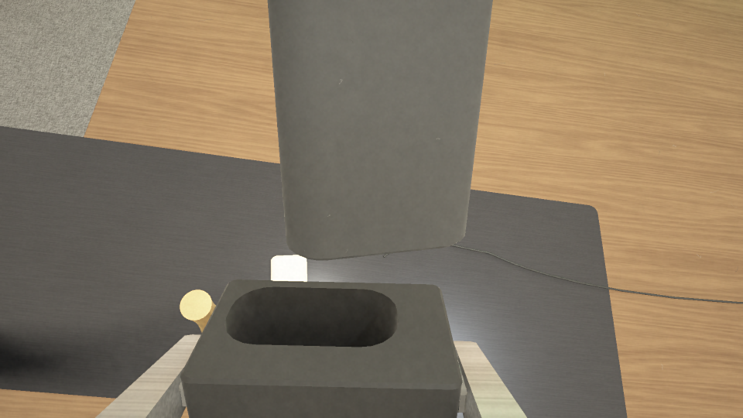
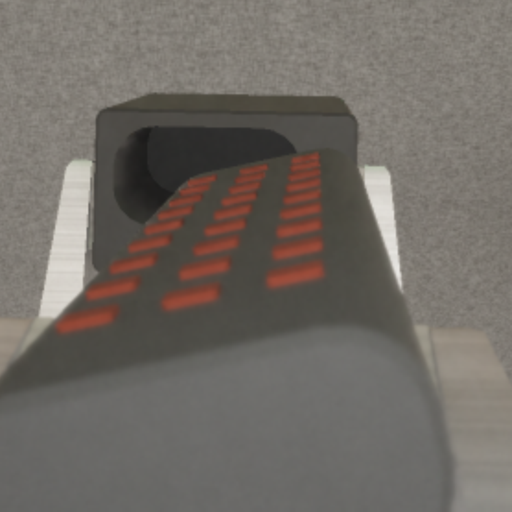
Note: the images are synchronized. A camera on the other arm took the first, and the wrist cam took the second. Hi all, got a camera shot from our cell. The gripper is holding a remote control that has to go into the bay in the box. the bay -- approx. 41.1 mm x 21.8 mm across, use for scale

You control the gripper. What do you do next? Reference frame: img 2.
Roll the remote control 13 deg clockwise, as seen from its tail end. Shift the remote control 14.5 mm left and 3.0 mm up in the image. Then guide it straight in.

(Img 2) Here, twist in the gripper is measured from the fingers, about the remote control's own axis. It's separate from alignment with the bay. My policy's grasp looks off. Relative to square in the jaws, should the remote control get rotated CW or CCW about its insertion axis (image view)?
CW

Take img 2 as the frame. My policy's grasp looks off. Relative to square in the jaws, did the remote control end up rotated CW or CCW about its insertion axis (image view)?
CCW
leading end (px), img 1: [376, 234]
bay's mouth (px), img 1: [313, 314]
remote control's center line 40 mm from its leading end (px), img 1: [380, 34]
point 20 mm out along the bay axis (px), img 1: [310, 242]
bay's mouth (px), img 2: [206, 177]
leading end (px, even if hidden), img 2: [269, 207]
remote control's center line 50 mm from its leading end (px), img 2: [254, 259]
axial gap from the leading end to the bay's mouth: 24.0 mm
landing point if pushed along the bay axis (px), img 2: [273, 190]
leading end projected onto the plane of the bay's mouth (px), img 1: [373, 322]

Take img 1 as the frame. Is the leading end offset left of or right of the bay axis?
right
